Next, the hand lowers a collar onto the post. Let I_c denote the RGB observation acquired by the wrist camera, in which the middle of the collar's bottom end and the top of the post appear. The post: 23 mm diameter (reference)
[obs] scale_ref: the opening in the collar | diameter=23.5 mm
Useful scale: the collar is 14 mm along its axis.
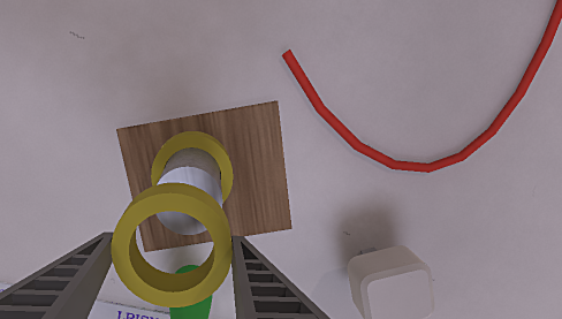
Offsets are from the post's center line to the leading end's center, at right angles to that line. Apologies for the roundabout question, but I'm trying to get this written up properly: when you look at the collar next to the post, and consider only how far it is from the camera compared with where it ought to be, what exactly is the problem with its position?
It's too far from the camera

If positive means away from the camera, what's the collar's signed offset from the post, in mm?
+6.7 mm

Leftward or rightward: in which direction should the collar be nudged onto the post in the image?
Rightward

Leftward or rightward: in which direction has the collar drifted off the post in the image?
Leftward
